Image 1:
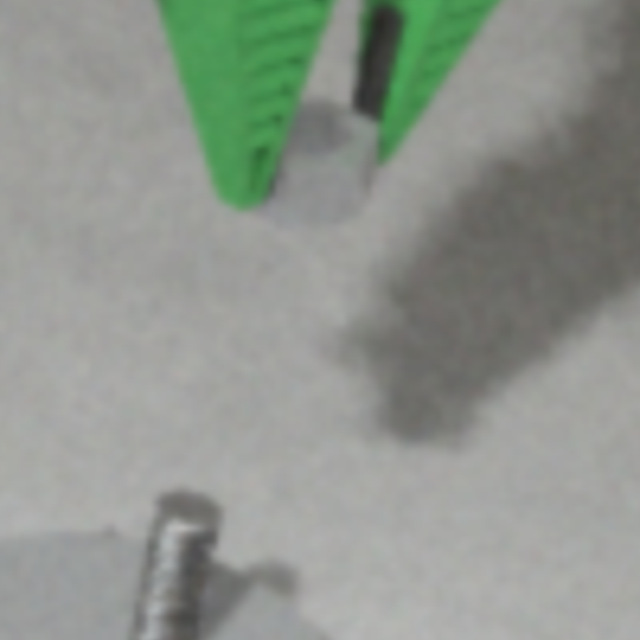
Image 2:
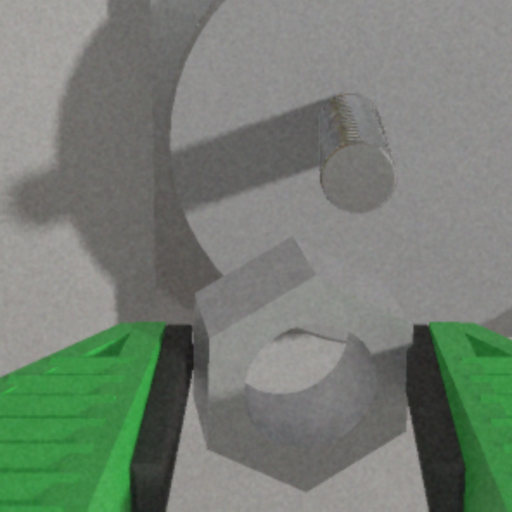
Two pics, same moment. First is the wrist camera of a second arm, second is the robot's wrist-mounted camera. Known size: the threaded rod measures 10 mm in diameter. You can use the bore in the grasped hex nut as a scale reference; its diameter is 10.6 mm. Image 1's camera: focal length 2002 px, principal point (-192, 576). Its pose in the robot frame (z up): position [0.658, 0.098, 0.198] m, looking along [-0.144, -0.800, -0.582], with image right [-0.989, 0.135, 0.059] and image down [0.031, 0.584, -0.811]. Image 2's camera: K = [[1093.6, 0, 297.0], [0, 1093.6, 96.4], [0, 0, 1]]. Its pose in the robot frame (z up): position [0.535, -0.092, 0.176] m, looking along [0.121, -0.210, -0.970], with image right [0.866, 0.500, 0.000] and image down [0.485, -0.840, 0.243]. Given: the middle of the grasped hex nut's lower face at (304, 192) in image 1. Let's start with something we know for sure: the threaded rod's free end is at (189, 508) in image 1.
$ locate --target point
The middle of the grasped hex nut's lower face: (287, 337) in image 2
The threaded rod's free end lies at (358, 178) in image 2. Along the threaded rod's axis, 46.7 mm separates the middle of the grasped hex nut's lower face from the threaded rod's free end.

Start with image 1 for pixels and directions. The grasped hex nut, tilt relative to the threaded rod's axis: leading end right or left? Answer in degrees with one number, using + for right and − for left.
7.9
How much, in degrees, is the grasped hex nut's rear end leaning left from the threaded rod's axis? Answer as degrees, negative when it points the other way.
7.9
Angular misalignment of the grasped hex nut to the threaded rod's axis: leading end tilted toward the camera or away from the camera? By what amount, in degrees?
Away, 10.2 degrees
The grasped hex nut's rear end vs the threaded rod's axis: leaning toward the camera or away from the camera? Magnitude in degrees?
Toward, 10.2 degrees
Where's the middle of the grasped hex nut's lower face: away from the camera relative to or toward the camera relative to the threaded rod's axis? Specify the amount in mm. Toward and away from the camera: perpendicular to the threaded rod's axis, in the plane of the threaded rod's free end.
Away, 6.0 mm
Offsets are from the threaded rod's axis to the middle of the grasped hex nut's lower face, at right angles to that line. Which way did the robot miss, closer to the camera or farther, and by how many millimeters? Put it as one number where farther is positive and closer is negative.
+6.0 mm
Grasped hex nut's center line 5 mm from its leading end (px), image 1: (306, 159)
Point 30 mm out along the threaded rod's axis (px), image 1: (228, 319)
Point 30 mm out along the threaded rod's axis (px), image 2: (374, 273)
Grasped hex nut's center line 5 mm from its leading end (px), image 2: (300, 365)
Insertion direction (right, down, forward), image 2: [0.00, -0.24, 0.97]
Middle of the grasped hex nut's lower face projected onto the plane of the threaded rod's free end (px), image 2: (290, 168)
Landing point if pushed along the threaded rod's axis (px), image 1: (237, 494)
